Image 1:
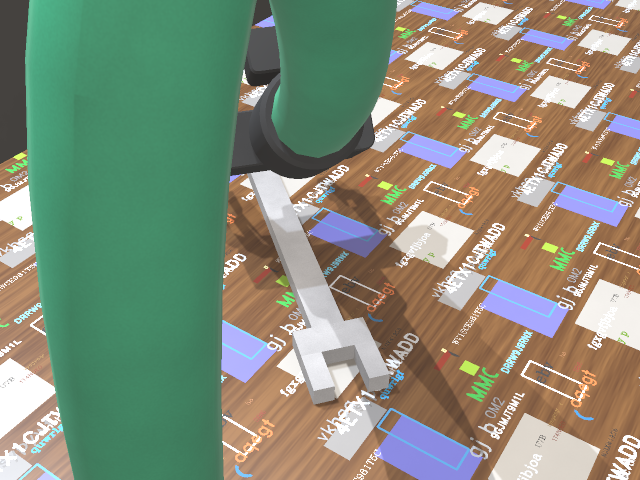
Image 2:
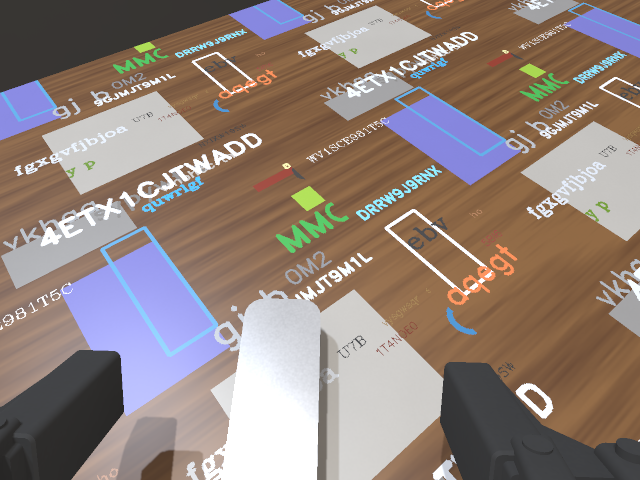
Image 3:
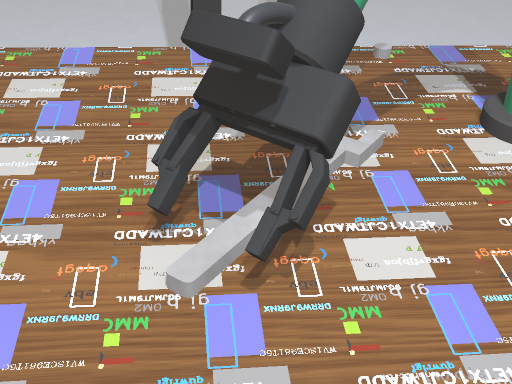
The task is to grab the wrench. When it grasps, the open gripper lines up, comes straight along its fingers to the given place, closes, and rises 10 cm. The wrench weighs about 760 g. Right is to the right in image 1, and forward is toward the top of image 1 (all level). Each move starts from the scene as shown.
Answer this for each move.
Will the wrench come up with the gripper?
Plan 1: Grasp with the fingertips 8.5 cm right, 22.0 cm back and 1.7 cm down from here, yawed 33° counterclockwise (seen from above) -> No
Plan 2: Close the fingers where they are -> No
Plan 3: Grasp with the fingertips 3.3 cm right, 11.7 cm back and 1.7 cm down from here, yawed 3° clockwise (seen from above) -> Yes
